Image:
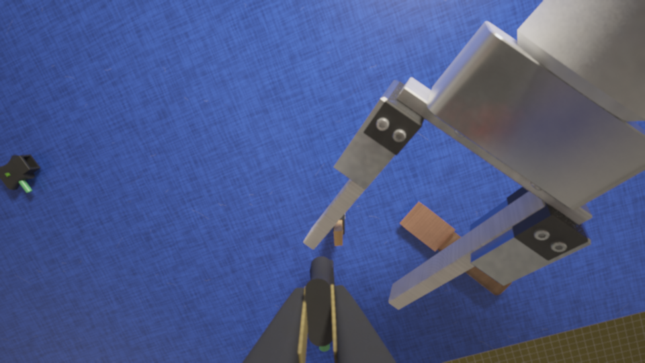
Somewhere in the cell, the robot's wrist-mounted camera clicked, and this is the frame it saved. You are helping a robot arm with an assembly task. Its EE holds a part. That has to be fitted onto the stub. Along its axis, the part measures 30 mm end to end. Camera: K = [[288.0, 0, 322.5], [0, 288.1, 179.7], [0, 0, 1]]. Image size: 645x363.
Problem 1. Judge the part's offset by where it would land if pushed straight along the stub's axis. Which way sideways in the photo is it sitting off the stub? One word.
left
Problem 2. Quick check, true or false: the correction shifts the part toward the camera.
False
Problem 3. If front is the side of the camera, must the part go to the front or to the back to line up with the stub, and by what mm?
To the back, 6.9 mm.
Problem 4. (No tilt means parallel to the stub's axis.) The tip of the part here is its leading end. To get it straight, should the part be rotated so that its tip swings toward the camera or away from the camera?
Toward the camera
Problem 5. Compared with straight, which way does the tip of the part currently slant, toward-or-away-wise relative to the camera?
Away from the camera
